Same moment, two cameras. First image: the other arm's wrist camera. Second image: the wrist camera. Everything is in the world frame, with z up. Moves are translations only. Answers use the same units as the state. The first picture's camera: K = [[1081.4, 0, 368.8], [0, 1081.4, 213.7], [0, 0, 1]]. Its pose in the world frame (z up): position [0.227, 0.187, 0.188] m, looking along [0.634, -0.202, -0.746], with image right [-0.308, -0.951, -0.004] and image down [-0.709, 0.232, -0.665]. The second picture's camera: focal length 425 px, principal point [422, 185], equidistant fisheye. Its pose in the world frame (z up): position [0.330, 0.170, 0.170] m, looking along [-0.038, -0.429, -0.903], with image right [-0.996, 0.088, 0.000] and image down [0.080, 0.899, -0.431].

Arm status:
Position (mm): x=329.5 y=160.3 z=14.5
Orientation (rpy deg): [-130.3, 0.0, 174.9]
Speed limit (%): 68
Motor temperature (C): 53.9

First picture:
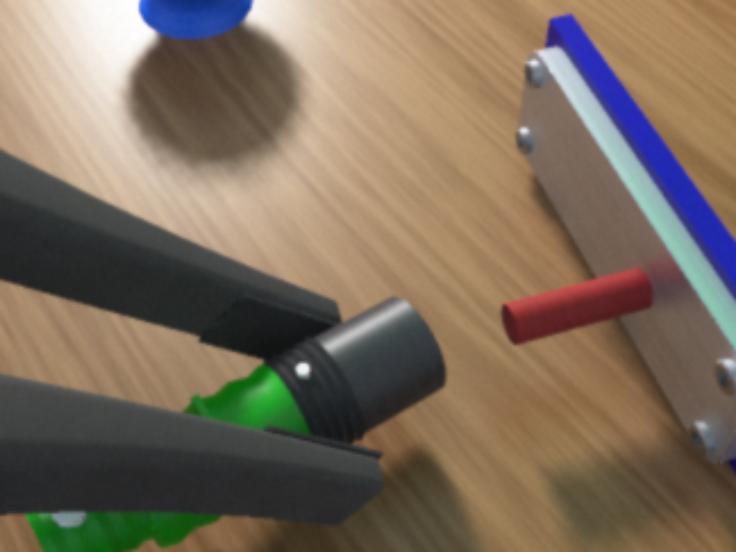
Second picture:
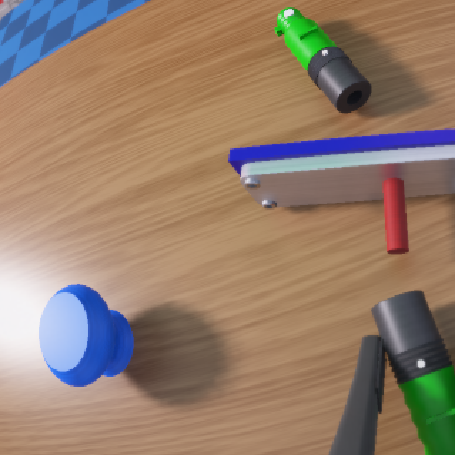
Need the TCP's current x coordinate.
329.5
